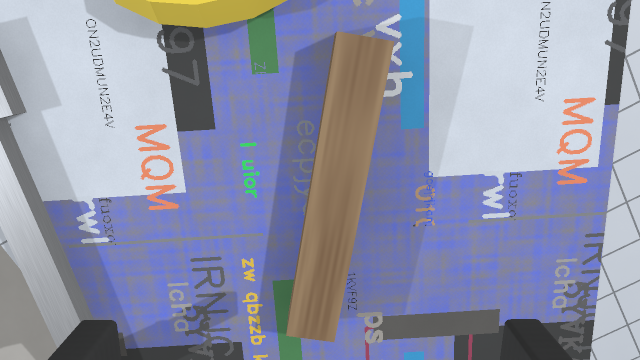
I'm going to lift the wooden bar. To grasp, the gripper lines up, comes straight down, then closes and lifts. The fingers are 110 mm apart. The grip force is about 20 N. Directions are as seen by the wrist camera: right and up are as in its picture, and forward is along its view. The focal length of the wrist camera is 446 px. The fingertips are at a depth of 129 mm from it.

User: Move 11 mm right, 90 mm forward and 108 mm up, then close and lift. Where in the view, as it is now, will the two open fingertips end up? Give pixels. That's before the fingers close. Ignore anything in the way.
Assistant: [225, 52] and [450, 54]

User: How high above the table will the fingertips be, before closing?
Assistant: 4 mm

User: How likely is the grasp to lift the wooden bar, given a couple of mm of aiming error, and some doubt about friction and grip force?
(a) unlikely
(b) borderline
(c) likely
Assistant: c

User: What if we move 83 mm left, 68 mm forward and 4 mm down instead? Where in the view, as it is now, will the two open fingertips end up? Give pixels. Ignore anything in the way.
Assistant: [1, 295] and [252, 294]
